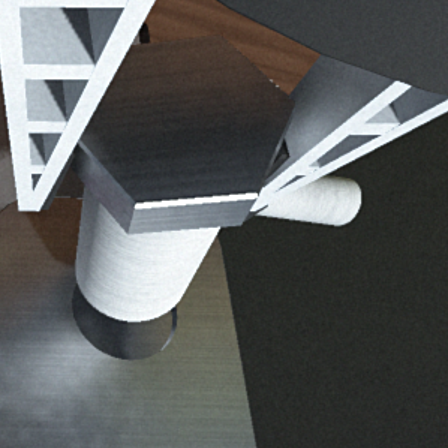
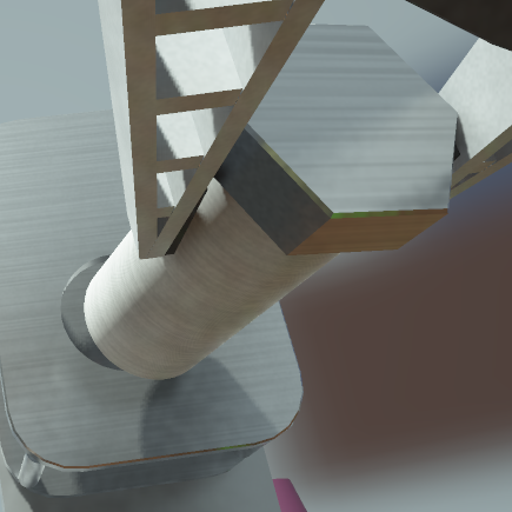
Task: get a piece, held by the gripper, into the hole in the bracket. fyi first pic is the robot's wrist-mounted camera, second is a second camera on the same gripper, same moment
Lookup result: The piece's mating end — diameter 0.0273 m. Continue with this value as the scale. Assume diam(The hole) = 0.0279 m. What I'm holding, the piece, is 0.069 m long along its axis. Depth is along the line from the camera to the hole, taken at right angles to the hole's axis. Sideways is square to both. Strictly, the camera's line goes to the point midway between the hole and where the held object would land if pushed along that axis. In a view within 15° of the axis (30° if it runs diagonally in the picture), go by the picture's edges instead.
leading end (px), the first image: (130, 269)
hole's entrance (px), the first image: (124, 308)
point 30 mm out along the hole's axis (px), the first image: (167, 265)
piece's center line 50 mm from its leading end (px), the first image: (161, 173)
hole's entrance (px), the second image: (123, 310)
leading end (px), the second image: (147, 316)
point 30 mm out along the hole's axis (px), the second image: (151, 251)
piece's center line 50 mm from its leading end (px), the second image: (275, 188)
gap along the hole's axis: 1.2 cm
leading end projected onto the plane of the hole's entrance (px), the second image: (136, 336)
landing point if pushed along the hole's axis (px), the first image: (116, 286)

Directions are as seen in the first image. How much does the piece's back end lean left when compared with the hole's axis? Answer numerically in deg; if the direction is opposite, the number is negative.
+12

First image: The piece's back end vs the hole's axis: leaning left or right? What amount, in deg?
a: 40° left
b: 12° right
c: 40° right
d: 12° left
d

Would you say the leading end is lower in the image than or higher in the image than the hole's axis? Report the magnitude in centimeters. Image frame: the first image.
higher, 0.6 cm

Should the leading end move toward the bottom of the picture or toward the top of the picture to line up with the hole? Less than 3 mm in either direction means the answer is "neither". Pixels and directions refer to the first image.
down

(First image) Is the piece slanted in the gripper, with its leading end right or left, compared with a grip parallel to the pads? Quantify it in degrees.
right, 12°

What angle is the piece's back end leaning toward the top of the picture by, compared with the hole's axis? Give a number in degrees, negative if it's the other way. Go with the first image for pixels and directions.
0

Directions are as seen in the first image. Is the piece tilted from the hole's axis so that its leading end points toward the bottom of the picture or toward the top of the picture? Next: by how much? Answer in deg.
0°

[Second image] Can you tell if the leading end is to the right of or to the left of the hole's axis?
right

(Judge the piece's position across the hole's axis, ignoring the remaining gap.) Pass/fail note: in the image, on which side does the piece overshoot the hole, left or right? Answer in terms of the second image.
Right

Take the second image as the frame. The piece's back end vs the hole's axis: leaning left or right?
right

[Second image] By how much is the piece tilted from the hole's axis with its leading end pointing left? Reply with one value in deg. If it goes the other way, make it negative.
+9
